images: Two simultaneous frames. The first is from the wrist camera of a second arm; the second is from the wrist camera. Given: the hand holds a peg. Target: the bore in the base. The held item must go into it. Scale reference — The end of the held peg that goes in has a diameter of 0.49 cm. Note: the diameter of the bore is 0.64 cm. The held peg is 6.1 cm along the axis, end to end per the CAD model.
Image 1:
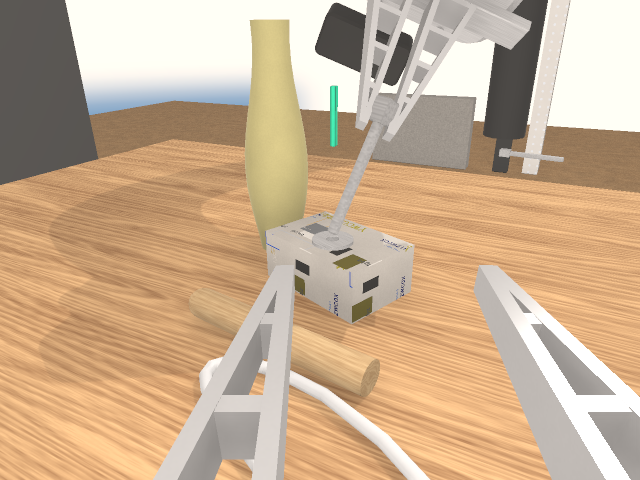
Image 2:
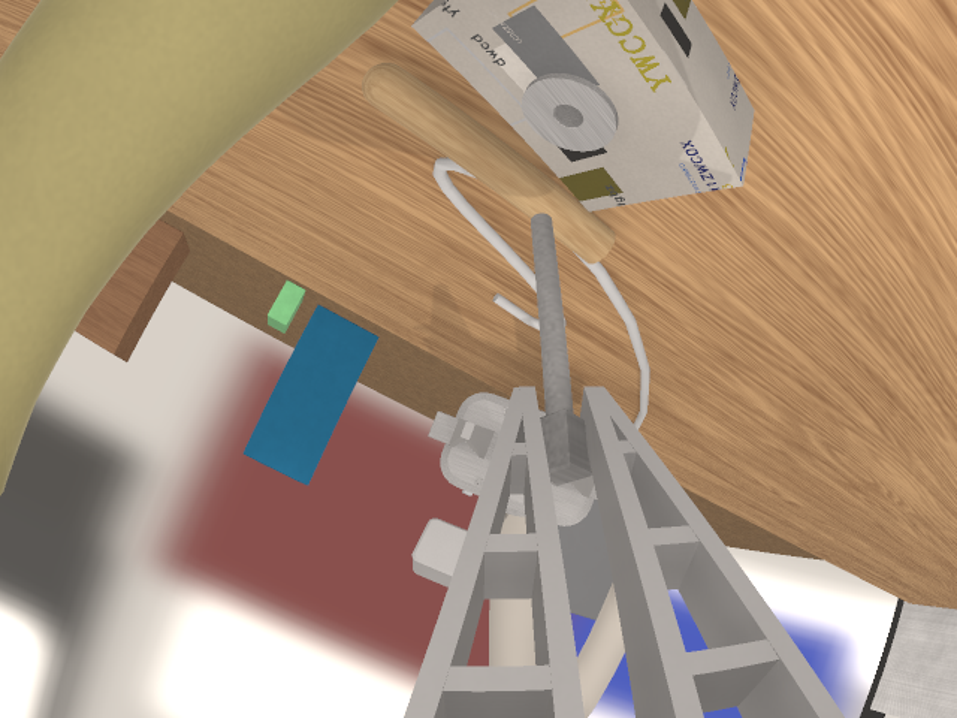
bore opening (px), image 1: (332, 238)
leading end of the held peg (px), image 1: (332, 233)
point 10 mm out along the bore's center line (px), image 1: (332, 219)
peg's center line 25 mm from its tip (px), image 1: (354, 180)
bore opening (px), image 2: (568, 116)
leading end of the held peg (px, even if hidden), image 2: (541, 218)
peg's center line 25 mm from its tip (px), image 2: (550, 304)
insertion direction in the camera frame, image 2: [0.38, -0.88, 0.29]
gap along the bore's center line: 12.1 mm
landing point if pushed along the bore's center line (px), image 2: (557, 180)
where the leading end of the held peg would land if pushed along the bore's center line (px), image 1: (332, 258)

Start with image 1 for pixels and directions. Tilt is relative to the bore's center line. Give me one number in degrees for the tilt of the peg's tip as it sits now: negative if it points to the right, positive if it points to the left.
+22°

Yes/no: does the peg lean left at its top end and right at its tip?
no

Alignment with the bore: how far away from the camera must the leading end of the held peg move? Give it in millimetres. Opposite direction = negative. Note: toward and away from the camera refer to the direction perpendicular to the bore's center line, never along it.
+22.0

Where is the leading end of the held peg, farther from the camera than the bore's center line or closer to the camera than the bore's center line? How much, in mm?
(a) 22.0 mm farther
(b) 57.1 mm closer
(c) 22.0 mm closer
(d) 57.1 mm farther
c

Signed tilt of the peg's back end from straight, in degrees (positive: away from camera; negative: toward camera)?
+14°
